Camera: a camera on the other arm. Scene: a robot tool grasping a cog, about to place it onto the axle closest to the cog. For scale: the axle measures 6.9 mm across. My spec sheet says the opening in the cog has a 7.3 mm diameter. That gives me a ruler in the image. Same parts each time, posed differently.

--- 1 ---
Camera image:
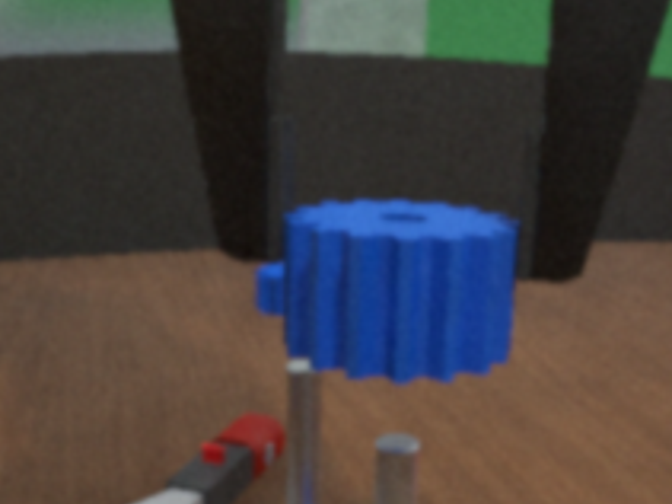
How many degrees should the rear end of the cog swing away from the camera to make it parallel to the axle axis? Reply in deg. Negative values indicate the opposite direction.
0

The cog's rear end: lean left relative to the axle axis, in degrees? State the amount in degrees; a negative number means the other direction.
0

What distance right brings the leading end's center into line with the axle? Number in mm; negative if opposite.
1
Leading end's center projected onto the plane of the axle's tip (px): (393, 431)

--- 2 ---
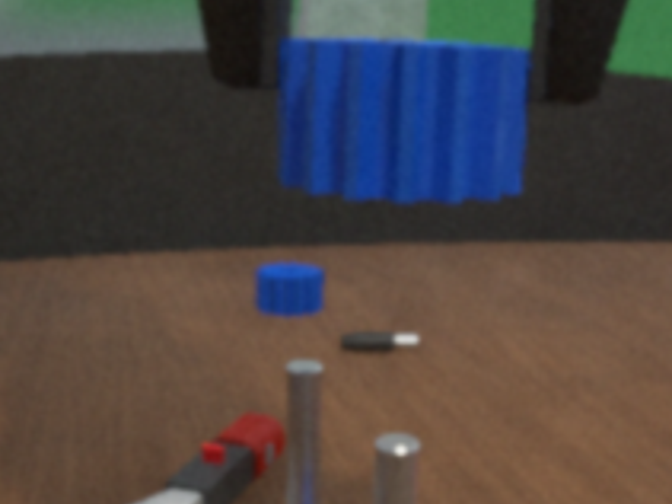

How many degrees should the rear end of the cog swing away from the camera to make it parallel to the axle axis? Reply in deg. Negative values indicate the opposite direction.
2

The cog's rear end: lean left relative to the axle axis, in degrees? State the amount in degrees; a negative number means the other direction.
0

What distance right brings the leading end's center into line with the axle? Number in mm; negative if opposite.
1
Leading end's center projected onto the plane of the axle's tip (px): (389, 440)

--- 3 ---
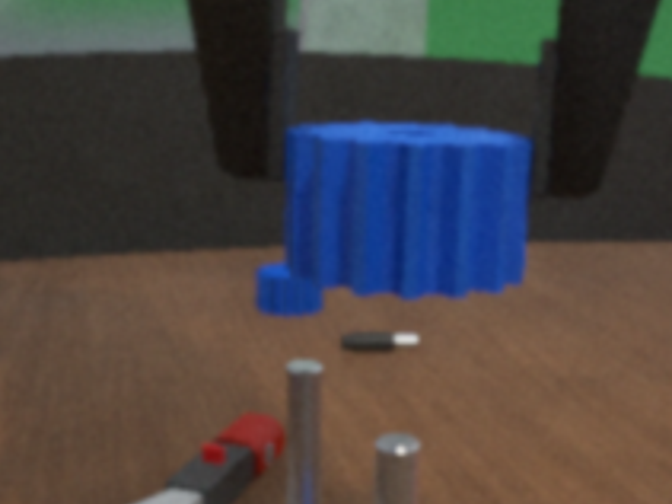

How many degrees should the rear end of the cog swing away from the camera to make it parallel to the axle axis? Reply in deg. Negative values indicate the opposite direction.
1

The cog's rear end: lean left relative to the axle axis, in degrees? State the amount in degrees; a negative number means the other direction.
0

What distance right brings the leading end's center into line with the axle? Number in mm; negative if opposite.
0
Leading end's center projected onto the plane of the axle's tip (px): (397, 441)

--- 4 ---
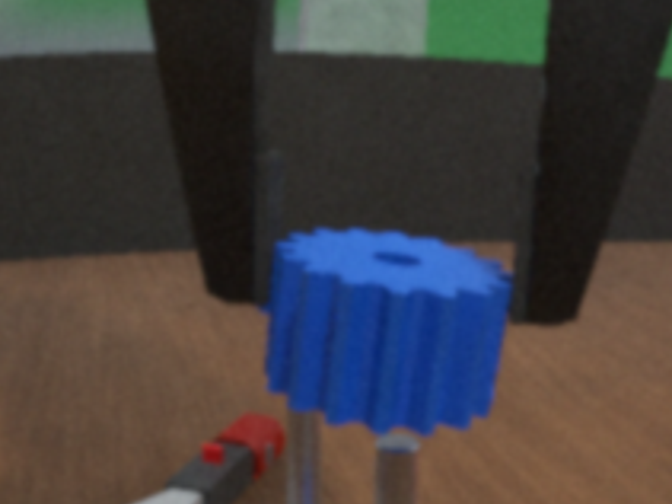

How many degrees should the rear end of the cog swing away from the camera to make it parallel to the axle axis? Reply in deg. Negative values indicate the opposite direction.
2

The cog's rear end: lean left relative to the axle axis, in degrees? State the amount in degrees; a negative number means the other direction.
-6

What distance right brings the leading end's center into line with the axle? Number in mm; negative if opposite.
3
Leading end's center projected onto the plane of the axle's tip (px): (376, 441)

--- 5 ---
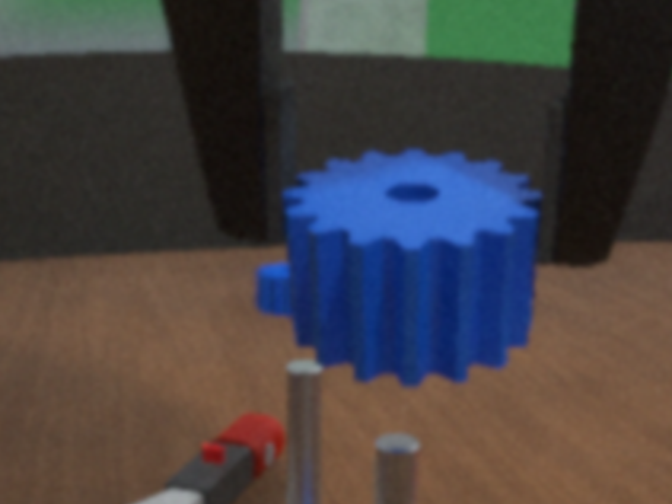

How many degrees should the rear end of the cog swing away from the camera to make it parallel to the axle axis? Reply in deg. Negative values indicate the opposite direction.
14

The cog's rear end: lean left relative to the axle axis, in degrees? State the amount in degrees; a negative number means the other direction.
2

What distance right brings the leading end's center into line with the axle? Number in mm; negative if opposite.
-1
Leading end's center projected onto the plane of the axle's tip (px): (406, 448)

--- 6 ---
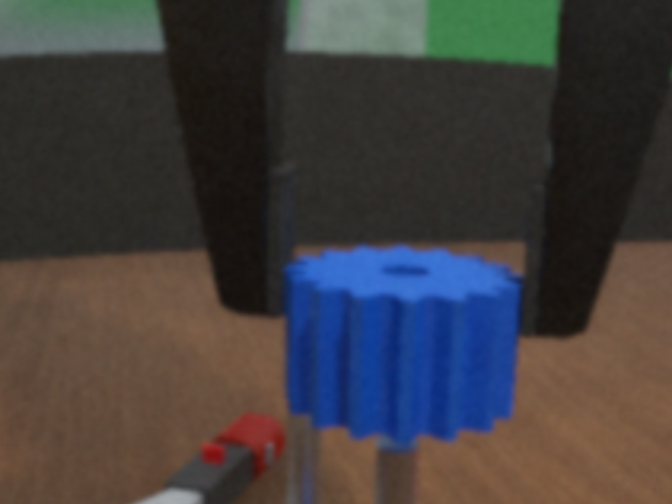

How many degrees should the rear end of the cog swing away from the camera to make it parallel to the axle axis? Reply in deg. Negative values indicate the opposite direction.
0

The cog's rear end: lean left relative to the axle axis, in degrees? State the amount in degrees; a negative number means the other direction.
0

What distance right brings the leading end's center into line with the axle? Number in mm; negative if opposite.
0
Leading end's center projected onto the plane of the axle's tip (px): (397, 441)

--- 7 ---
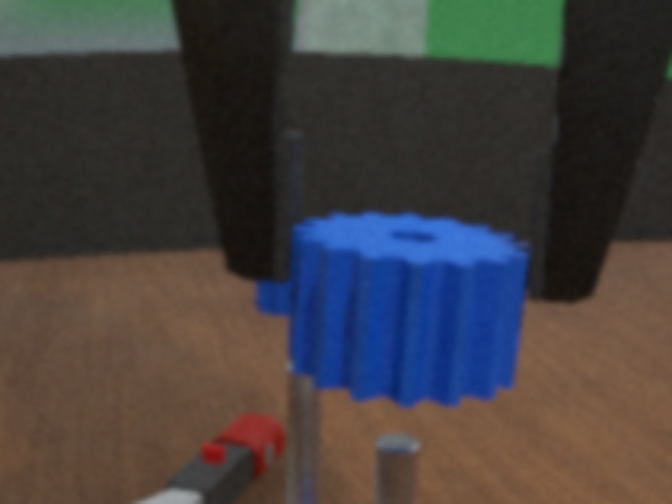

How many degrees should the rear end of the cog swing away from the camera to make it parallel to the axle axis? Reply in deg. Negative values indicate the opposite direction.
1

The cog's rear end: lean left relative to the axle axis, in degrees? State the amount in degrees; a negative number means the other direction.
-2

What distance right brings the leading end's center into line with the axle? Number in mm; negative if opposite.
0
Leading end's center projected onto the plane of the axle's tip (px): (399, 436)

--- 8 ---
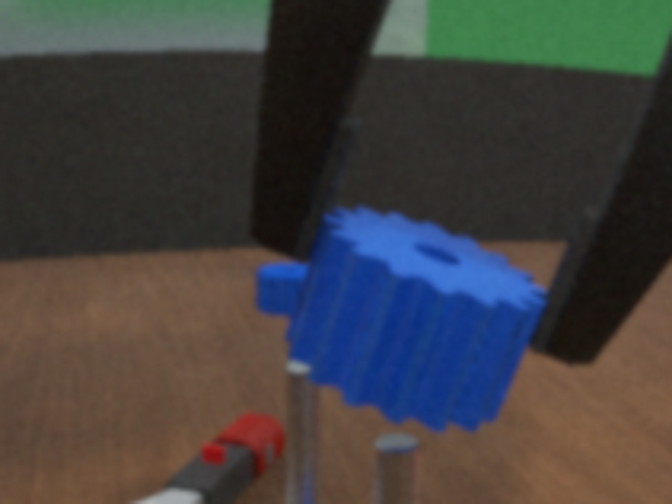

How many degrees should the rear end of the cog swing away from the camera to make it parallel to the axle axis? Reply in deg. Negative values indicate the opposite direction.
4

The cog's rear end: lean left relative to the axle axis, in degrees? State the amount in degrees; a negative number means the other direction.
-17

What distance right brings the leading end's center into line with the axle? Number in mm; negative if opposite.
1
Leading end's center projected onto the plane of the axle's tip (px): (390, 434)
